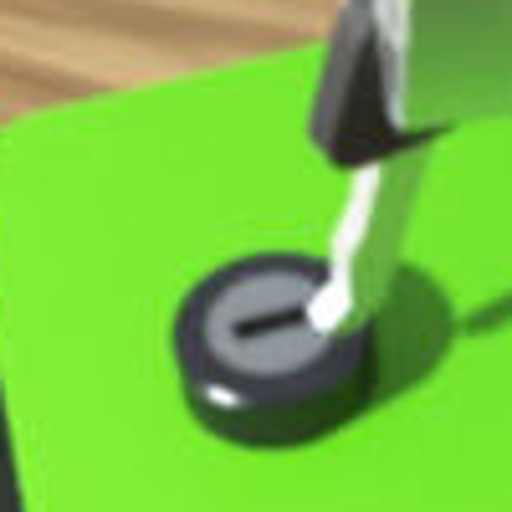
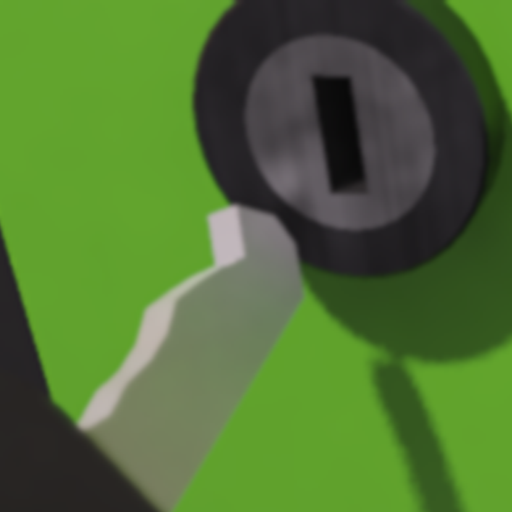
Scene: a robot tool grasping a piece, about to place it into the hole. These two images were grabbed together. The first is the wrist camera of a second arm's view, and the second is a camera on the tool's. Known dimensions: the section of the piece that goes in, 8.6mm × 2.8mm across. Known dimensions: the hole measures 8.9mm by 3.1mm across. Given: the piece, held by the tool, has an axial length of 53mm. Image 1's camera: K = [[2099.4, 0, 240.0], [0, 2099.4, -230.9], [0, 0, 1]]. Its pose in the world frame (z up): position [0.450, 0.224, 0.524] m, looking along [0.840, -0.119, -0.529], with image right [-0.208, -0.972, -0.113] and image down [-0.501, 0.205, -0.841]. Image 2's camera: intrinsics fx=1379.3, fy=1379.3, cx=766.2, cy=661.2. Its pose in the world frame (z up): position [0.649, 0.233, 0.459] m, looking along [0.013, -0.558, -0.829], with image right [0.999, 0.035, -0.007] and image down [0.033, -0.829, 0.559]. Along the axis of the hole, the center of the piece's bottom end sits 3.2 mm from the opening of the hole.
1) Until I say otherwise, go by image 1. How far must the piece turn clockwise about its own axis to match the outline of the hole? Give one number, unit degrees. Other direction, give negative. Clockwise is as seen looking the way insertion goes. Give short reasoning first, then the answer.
Across its tip, its midline runs from (333,314) to (349,332)
Matched to the hole, that would run from (338,313) to (344,333)
So it's rolled about 22° counterclockwise
Answer: 22
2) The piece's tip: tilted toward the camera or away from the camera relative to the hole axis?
Away
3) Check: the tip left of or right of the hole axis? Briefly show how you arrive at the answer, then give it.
Tip at (341,323), hole at (271,322)
Gap along the axis ≈ 3.2 mm
Pushed straight in, it lands at (343,344)
Its miss has a component of 69.1 px right
Scale that way ≈ 8.99 px/mm
Offset = 69.1 / 8.99 = 7.7 mm
Answer: Right
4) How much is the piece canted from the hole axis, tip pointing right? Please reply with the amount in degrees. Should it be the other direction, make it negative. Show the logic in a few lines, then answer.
Tip at (341,323)
20 mm back along its center line: (379,199)
If it were straight, that would be at (324,189)
The difference has a component of 52.8 px right
At about 9.59 px/mm, that's 52.8 / 9.59 = 5.5 mm
Its rear end leans asin(5.5 / 20) = 16° that way, so its tip points left
Answer: -16
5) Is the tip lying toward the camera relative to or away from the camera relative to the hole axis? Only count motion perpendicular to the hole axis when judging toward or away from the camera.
Toward
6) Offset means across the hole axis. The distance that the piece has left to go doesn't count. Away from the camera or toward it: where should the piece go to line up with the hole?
Away from it
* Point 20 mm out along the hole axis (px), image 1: (251,191)
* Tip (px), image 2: (271,235)
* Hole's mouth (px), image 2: (340,135)
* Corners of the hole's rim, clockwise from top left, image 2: (310,75), (351,75), (369,194), (330,193)
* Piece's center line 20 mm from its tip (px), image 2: (165,392)
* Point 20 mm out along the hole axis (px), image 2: (261,209)
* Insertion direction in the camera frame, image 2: [0.01, -0.56, 0.83]
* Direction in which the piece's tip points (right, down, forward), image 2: [0.14, -0.75, 0.65]
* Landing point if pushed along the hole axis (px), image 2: (283,223)
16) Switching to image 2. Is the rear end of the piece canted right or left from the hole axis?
Left
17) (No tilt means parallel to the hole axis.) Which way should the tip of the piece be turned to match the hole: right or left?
Left
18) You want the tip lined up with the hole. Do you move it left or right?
Right
